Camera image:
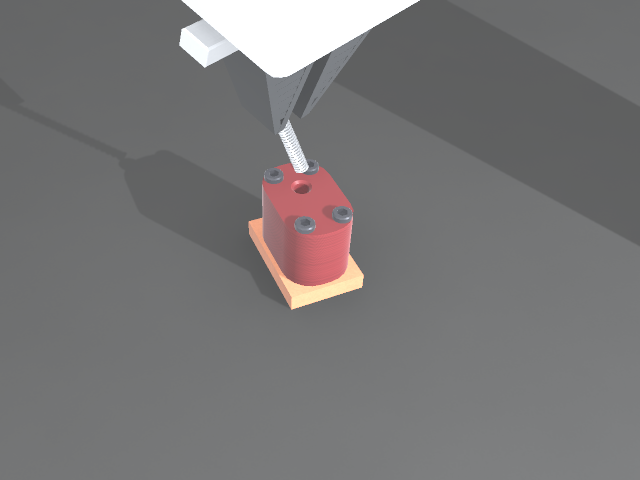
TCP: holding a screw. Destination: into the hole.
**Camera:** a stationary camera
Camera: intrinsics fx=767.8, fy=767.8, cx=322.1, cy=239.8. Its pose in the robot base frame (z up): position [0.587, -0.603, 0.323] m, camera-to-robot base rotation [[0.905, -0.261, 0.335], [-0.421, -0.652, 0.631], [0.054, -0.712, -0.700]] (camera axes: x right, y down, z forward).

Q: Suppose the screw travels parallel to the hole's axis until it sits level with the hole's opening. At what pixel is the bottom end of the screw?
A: (301, 186)
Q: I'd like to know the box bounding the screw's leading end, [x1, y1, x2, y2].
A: [295, 164, 308, 173]
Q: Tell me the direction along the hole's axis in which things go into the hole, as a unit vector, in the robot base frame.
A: [0.00, 0.00, -1.00]
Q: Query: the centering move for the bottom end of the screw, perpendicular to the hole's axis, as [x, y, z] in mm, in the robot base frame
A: [0.1, -0.1, 0.0]
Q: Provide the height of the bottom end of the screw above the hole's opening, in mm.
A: 8 mm
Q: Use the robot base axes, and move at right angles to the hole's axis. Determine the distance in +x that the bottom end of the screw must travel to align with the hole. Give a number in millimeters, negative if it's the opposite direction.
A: 0
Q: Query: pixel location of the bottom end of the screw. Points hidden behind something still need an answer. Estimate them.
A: (301, 168)
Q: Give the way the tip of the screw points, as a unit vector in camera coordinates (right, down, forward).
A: [0.31, 0.71, 0.63]
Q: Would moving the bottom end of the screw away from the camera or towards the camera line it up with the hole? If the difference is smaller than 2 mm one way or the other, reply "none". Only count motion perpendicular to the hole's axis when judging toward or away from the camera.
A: none
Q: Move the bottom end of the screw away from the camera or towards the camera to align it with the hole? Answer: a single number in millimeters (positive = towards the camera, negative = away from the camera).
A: 0
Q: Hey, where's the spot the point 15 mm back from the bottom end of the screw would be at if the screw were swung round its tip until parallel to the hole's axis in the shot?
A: (303, 132)
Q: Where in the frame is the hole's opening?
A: (301, 186)
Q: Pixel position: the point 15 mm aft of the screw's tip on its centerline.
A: (286, 133)
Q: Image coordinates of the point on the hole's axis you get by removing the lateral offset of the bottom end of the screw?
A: (302, 169)
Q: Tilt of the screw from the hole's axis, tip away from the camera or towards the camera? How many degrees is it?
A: Towards, 3°
